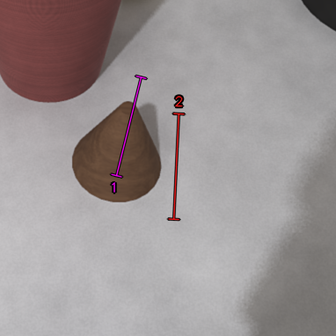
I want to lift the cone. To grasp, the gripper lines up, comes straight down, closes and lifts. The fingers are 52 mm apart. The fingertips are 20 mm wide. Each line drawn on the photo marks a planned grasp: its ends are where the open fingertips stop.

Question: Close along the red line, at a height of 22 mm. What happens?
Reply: The fingers miss it, and close on air.
